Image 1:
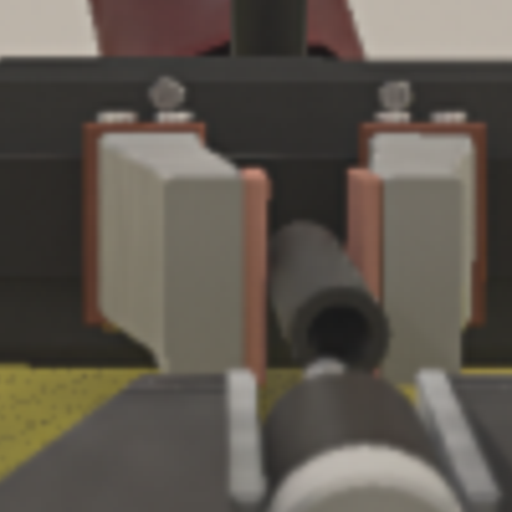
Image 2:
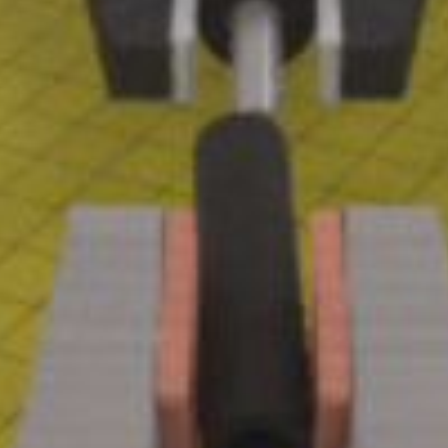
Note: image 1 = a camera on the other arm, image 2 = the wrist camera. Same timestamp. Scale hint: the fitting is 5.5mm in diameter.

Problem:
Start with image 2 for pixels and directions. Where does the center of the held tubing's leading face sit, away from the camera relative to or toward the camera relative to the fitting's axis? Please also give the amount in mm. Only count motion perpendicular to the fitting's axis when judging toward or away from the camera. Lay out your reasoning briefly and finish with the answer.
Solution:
Image 2: leading end at [240, 151], fitting at [256, 127]
Image 1: leading end at [340, 336], fitting at [327, 384]
Let g be the gap along the axis, d the offset away from image 2's camera, and s the offset to the right in image 2
s ≈ -1.5 mm
In image 2 it looks 2.2 mm out along the axis: 0.51 g + 0.86 d + 0.01 s = 2.2
In image 1 it looks 3.9 mm out along the axis: 0.24 g - 0.95 d + 0.21 s = 3.9
Solving: g = 8.3 mm, d = -2.3 mm
=> Toward, 2.3 mm

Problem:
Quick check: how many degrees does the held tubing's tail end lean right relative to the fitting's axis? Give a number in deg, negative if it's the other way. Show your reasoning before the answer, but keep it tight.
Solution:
Leading end at [240, 151]
30 mm back along its center line: [252, 350]
If it were straight, that would be at [238, 342]
The difference has a component of 13.5 px right
At about 12.15 px/mm, that's 13.5 / 12.15 = 1.1 mm
Its tail end leans asin(1.1 / 30) = 2° that way, so its leading end points left
=> +2

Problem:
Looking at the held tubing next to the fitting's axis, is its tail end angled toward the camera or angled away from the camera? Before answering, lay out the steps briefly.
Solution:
If it were straight, the held tubing would be seen about 31° from end-on
It's seen about 33° from end-on
Its tail end leans 33 - 31 = 2° away from the camera, so its leading end points toward the camera
=> Away
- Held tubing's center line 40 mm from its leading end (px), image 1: [304, 268]
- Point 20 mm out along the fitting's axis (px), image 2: [256, 240]
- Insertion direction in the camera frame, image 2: [0.00, -0.60, 0.80]
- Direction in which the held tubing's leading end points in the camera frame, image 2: [-0.04, -0.62, 0.78]
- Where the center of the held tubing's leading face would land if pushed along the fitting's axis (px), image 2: [241, 106]
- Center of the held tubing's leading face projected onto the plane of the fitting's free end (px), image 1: [345, 357]
